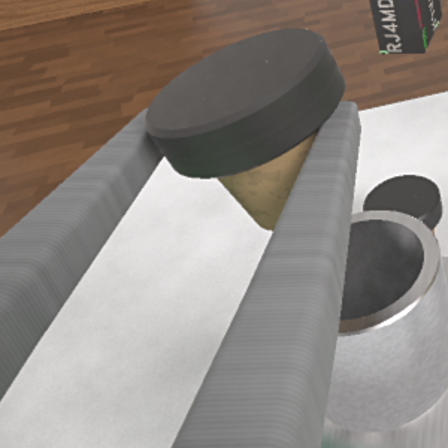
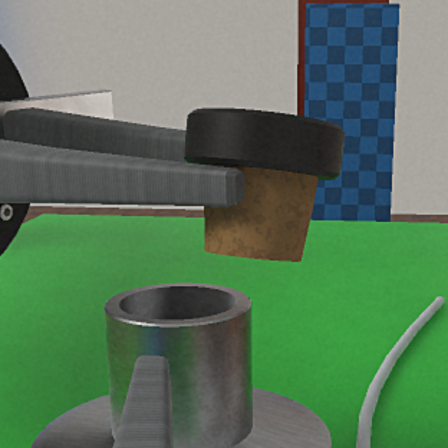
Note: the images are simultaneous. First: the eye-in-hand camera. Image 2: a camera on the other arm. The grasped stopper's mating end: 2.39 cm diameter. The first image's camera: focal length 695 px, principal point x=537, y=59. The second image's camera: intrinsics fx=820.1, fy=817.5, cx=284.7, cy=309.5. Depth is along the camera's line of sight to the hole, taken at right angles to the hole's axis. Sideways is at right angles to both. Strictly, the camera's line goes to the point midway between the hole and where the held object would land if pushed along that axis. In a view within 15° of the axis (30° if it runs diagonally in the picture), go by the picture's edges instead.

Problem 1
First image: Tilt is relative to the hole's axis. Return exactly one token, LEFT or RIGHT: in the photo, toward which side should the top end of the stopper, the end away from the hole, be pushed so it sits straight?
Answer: RIGHT
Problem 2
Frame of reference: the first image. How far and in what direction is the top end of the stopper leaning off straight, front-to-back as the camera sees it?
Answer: 6° away from the camera
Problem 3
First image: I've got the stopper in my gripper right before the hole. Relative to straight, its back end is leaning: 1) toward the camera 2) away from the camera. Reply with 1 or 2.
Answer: 2
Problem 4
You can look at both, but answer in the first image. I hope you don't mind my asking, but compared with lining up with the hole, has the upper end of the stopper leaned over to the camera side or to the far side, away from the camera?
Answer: Far side
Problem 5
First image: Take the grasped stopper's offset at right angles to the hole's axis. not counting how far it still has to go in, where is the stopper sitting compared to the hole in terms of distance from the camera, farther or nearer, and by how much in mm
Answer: farther, 15.6 mm
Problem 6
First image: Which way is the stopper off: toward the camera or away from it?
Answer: Away from the camera, 15.6 mm.
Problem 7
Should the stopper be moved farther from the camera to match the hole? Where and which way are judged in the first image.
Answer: No
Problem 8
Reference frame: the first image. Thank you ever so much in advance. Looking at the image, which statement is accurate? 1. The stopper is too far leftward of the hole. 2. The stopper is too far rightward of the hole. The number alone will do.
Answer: 1
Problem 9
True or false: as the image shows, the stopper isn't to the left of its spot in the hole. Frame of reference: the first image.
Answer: False
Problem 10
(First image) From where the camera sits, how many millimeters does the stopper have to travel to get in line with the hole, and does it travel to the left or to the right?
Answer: 5.7 mm, to the right
